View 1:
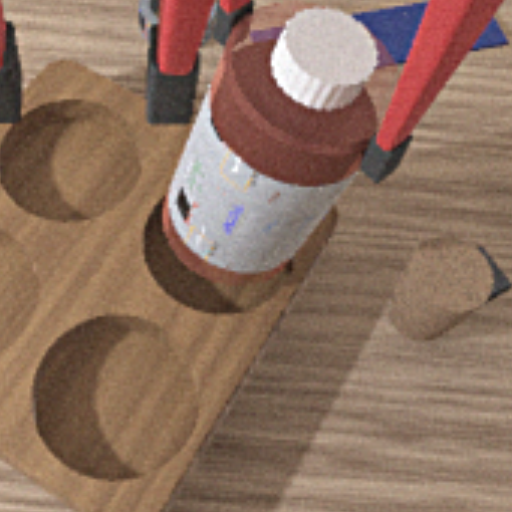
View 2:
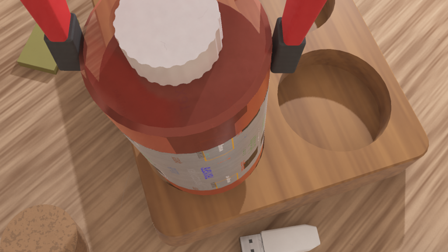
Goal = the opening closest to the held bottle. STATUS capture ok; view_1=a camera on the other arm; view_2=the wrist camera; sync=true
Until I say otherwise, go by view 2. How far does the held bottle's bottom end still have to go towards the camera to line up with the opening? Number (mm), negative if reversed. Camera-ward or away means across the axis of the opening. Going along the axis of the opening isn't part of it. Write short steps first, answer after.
View 2: bottom at [206, 139], opening at [203, 134]
View 1: bottom at [229, 223], opening at [219, 243]
Let g be the gap along the axis, d the offset away from view 2's camera, and s the offset to the right in view 2
s ≈ 1.7 mm
In view 2 it looks -2.3 mm out along the axis: 0.39 g + 0.92 d - 0.01 s = -2.3
In view 1 it looks 8.7 mm out along the axis: 0.46 g - 0.65 d + 0.6 s = 8.7
Solving: g = 8.2 mm, d = -6.0 mm
Answer: -6.0
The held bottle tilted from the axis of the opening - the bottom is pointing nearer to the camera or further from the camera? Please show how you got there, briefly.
Bottom at [206, 139]
50 mm back along its center line: [195, 106]
If it were straight, that would be at [210, 94]
The difference has a component of 12.1 px nearer to the camera
At about 2.17 px/mm, that's 12.1 / 2.17 = 5.6 mm
Its rear end leans asin(5.6 / 50) = 6° that way, so its bottom points further from the camera
Answer: Further
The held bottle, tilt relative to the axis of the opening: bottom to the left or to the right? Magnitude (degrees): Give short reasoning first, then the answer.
Bottom at [206, 139]
50 mm back along its center line: [195, 106]
If it were straight, that would be at [210, 94]
The difference has a component of 13.9 px to the left
At about 2.43 px/mm, that's 13.9 / 2.43 = 5.7 mm
Its rear end leans asin(5.7 / 50) = 7° that way, so its bottom points to the right
Answer: Right, 7°
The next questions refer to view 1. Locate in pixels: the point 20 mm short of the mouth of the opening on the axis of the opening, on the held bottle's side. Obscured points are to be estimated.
[223, 220]
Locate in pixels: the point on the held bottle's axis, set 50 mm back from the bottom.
[264, 163]
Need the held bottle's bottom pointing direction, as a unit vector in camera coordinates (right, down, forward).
[-0.18, 0.45, 0.87]
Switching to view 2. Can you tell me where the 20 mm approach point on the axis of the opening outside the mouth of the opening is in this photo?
[204, 119]
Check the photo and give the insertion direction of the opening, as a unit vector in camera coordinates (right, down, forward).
[-0.06, 0.41, 0.91]
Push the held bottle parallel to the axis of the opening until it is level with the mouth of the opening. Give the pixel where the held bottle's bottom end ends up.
[206, 145]
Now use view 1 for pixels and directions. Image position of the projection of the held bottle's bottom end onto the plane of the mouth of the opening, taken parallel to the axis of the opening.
[227, 232]
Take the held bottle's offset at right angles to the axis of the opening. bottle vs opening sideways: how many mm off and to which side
2.7 mm, right
